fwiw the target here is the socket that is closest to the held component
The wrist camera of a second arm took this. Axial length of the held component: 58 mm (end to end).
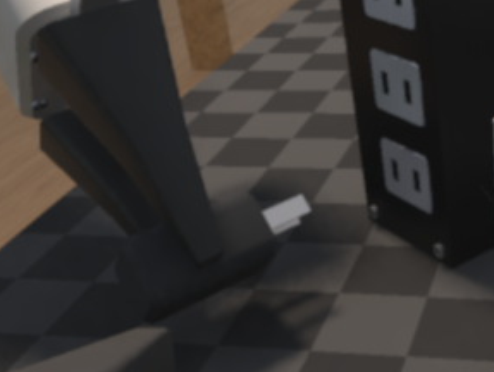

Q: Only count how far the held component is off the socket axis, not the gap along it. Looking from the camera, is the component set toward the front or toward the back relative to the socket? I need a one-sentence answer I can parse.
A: It is set toward the back.
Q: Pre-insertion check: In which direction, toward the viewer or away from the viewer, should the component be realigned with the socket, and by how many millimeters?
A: Toward the viewer, 5.1 mm
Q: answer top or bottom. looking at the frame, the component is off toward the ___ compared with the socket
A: top
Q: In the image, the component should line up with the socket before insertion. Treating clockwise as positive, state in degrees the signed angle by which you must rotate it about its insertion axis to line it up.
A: +41°
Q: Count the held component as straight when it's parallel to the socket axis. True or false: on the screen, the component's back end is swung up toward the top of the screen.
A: False
